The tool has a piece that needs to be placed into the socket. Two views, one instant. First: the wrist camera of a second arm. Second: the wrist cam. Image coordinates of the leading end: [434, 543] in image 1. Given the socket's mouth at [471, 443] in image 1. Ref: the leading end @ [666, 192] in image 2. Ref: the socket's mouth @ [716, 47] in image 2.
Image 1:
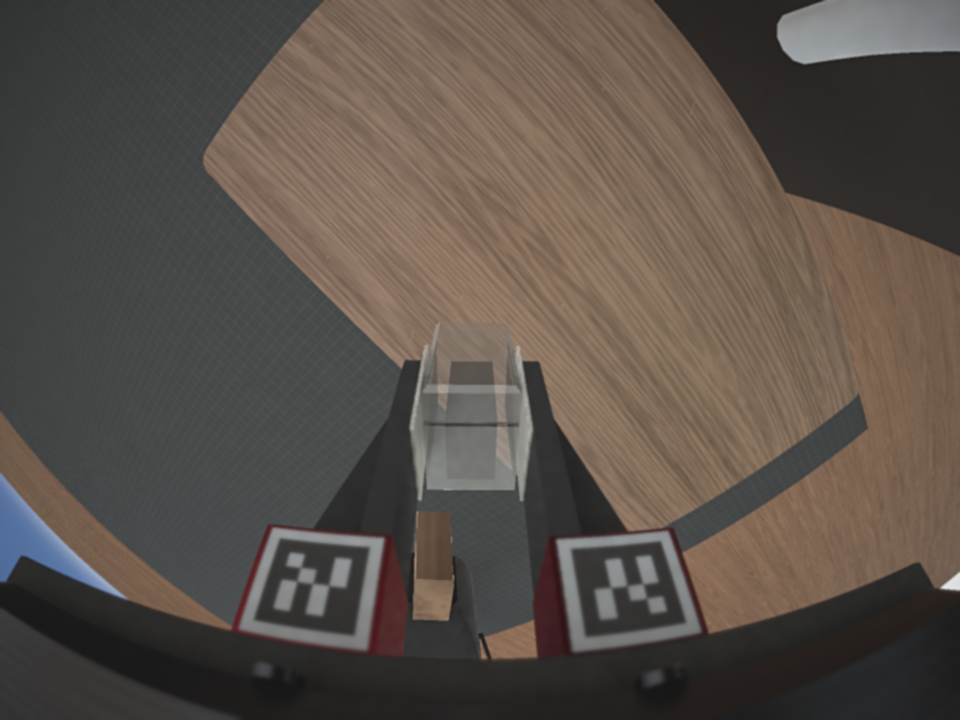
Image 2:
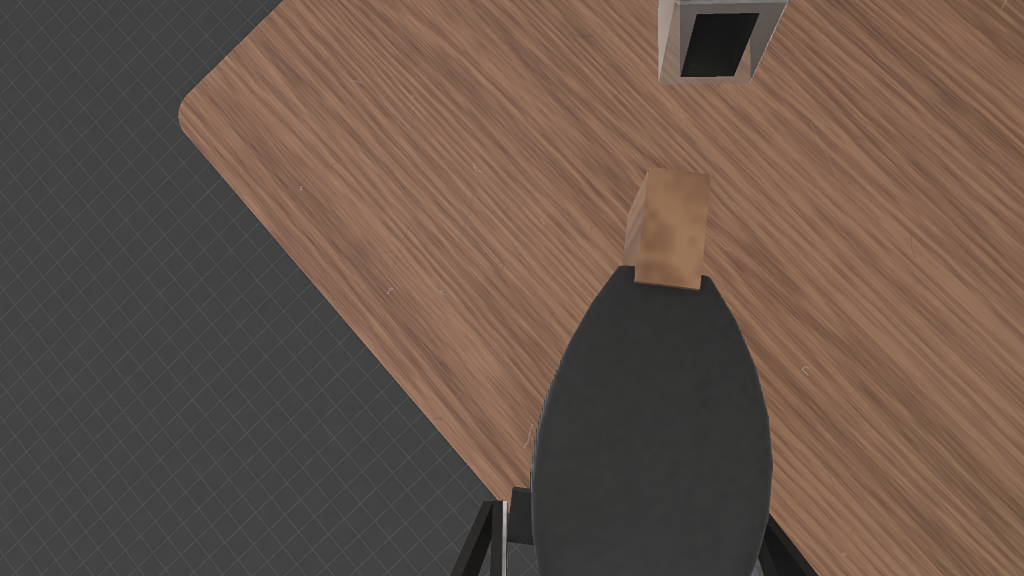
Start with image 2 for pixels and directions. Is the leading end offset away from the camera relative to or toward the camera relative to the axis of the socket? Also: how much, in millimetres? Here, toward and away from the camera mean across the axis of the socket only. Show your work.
Image 2: leading end at [666, 192], socket at [716, 47]
Image 1: leading end at [434, 543], socket at [471, 443]
Let g be the gap along the axis, d the offset away from image 2's camera, and s the offset to the right in image 2
s ≈ -8.8 mm
In image 2 it looks 23.1 mm out along the axis: 0.91 g + 0.4 d + 0.01 s = 23.1
In image 1 it looks 27.5 mm out along the axis: 0.81 g - 0.58 d + 0.07 s = 27.5
Solving: g = 29.0 mm, d = -8.0 mm
Final answer: Toward, 8.0 mm
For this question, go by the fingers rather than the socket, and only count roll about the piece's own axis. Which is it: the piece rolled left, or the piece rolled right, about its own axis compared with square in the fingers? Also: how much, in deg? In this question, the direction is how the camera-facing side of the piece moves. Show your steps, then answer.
Across its leading end, its midline runs from [639, 189] to [693, 195]
Square in the fingers, that would run from [639, 189] to [693, 195]
So it's rolled about 0°
Final answer: 0°
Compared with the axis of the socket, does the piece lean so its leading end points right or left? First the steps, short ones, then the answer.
Leading end at [666, 192]
50 mm back along its center line: [634, 491]
If it were straight, that would be at [667, 493]
The difference has a component of 33.2 px left
At about 6.29 px/mm, that's 33.2 / 6.29 = 5.3 mm
Its rear end leans asin(5.3 / 50) = 6° that way, so its leading end points right
Final answer: Right
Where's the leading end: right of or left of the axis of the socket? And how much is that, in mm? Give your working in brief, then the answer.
Leading end at [666, 192], socket at [716, 47]
Gap along the axis ≈ 28.9 mm
Pushed straight in, it lands at [665, 31]
Its miss has a component of 50.8 px left
Scale that way ≈ 5.75 px/mm
Offset = 50.8 / 5.75 = 8.8 mm
Final answer: Left, 8.8 mm
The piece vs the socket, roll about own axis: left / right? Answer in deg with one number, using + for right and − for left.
+4
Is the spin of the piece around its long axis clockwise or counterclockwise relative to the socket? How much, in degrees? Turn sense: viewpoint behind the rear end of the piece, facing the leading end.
Clockwise, 4°
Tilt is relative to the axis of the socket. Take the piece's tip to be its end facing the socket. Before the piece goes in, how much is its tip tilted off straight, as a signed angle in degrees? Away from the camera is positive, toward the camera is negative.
+2°
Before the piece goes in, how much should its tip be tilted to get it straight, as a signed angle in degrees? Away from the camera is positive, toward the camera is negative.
-2°
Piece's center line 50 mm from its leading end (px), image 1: [425, 635]
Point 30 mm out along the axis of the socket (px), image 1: [470, 528]
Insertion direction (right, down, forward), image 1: [0.02, -0.91, -0.42]
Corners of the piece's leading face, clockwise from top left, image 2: [649, 166], [709, 174], [680, 214], [630, 207]
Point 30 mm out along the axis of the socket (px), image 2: [718, 208]
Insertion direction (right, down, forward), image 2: [0.02, -0.99, 0.15]
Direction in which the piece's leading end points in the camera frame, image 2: [0.13, -0.98, 0.16]
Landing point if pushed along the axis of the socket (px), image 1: [428, 460]
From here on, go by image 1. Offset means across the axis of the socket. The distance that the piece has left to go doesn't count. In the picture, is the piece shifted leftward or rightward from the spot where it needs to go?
It's shifted leftward.
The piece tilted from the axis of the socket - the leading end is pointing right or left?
Right
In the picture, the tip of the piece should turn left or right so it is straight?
left
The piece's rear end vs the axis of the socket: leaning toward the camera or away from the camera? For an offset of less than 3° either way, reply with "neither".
neither
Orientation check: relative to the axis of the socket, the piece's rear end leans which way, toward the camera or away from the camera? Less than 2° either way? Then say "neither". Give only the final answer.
neither
